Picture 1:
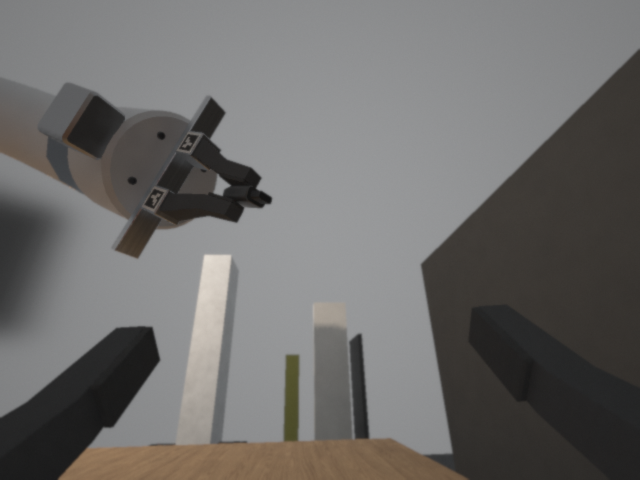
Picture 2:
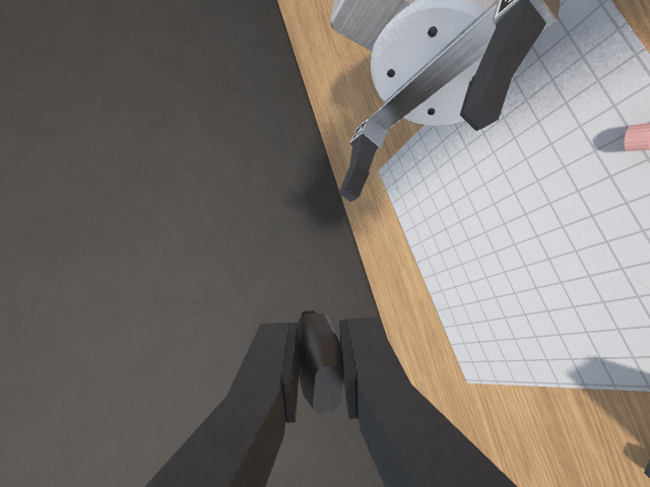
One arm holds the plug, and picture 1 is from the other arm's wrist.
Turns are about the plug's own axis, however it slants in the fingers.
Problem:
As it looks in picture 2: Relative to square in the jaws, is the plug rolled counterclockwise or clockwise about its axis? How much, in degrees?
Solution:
Clockwise, 8°
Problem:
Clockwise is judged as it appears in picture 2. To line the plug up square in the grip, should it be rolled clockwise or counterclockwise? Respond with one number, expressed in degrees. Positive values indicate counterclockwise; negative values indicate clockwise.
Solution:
+8
